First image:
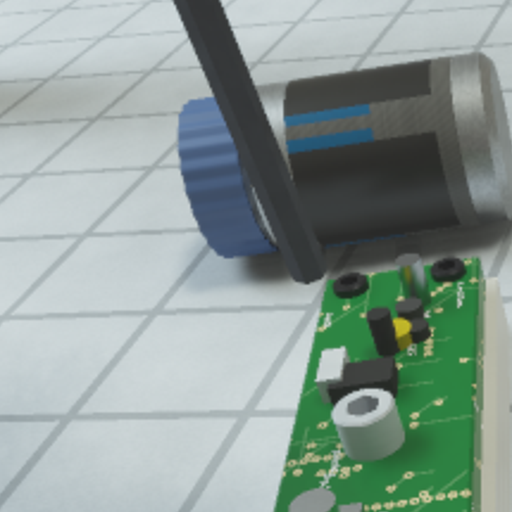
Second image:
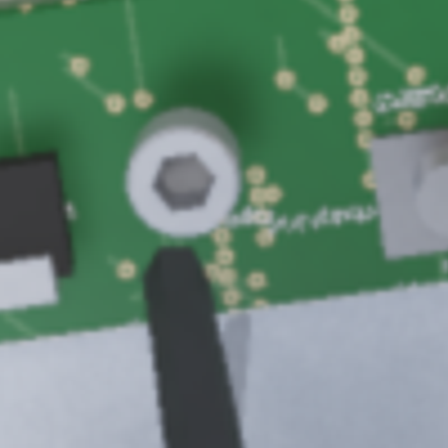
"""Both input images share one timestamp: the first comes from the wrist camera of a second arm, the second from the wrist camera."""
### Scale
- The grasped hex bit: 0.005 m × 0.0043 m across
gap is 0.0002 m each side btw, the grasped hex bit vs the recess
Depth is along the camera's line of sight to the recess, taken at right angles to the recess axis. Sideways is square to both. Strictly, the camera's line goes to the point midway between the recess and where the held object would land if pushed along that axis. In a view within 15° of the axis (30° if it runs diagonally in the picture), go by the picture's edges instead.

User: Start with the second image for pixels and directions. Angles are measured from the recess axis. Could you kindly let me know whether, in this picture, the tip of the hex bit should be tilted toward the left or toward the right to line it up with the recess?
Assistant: The tip should be tilted toward the right.
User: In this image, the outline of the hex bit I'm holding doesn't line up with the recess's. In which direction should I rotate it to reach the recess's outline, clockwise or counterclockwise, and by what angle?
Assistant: Counterclockwise, 8.3°.
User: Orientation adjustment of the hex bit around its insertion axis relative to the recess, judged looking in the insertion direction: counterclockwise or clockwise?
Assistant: counterclockwise
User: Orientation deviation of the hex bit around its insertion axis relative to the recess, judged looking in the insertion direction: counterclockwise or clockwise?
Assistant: clockwise
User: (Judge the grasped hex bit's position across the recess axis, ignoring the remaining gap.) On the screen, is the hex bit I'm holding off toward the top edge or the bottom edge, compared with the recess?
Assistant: bottom
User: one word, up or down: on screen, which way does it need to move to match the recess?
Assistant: up
